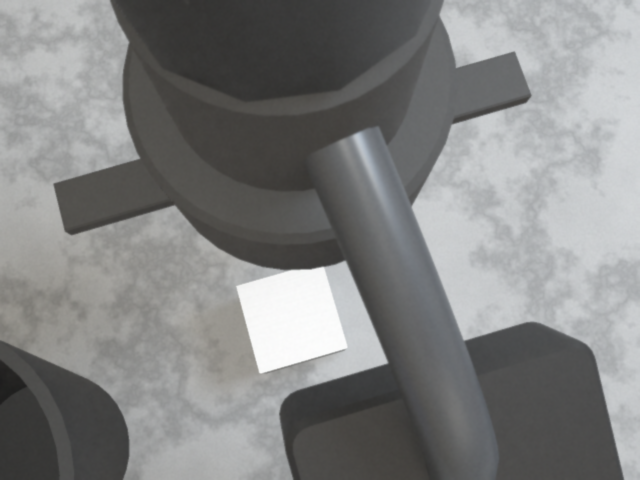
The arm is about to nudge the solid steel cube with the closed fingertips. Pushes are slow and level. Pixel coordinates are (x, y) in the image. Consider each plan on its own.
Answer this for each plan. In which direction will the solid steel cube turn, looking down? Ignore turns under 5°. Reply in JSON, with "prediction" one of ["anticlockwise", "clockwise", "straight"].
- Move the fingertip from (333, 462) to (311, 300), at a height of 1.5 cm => {"prediction": "anticlockwise"}
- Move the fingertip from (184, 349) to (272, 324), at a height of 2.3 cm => {"prediction": "straight"}
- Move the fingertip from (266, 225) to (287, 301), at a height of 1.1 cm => {"prediction": "straight"}
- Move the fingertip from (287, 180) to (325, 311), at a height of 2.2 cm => {"prediction": "clockwise"}
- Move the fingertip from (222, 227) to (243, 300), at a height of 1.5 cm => {"prediction": "anticlockwise"}
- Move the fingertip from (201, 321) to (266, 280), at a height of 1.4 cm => {"prediction": "clockwise"}
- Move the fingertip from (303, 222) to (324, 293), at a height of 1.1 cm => {"prediction": "clockwise"}
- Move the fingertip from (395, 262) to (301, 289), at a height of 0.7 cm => {"prediction": "anticlockwise"}
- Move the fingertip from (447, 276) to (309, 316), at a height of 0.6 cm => {"prediction": "straight"}
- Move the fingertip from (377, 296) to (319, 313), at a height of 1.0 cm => {"prediction": "straight"}
